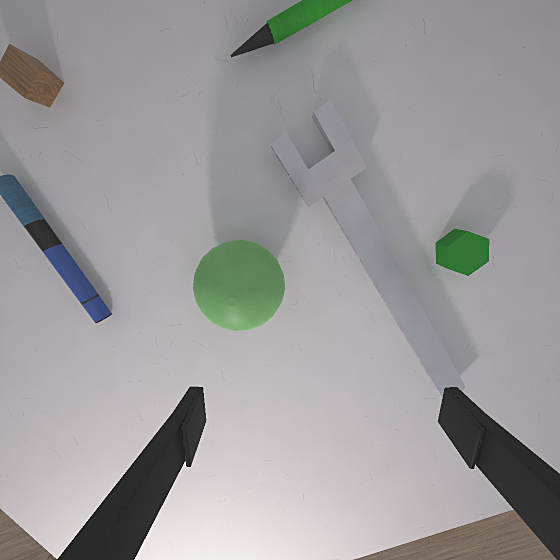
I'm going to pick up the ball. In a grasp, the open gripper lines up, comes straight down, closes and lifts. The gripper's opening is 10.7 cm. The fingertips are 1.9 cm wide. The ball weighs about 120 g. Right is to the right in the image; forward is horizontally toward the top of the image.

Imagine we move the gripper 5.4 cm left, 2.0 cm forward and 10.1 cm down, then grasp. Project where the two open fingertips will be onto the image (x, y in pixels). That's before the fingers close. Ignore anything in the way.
(168, 289) and (304, 289)

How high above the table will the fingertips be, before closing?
4.5 cm

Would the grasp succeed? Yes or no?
Yes
